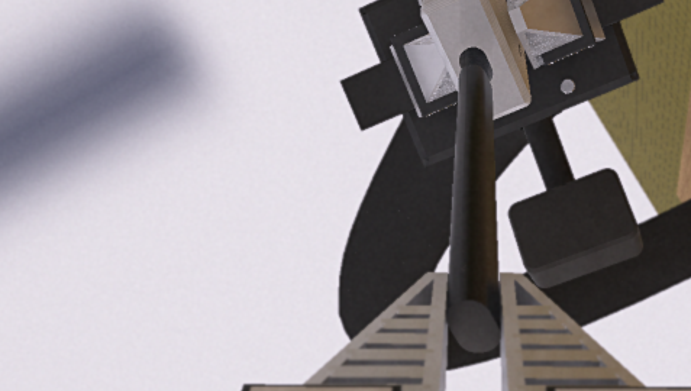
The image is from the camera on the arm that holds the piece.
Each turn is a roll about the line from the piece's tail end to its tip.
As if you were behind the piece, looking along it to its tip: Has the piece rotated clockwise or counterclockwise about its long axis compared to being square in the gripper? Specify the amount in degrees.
counterclockwise, 24.2°
